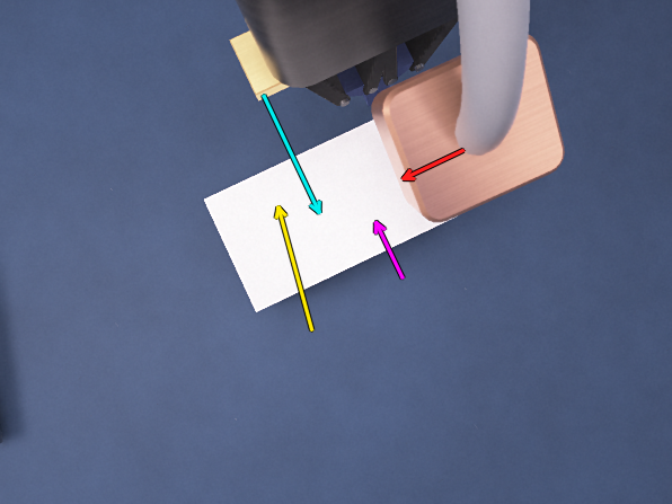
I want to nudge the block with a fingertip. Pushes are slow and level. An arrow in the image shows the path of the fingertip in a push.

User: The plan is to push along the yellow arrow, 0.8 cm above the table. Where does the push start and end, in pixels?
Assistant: From (311, 329) to (278, 207)

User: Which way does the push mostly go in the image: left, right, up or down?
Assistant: up

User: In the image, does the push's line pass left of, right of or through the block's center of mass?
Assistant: Left of it

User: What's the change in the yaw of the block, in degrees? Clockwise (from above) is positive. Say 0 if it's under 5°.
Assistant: 36
